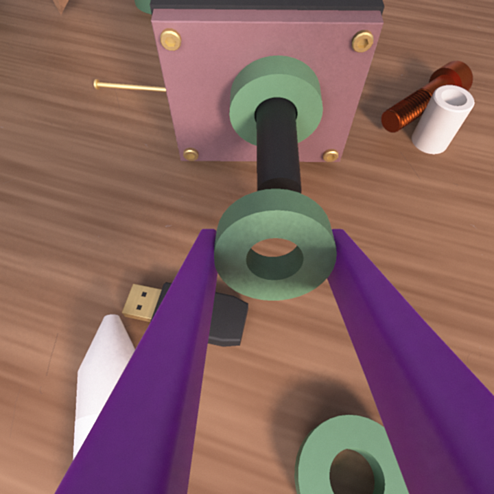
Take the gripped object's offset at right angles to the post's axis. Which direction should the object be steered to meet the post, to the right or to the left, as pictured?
It should be steered to the right.

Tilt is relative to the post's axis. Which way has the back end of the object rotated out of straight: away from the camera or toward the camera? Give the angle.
Toward the camera, 19.4°

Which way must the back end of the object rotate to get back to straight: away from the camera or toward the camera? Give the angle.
Away from the camera, 19.4°
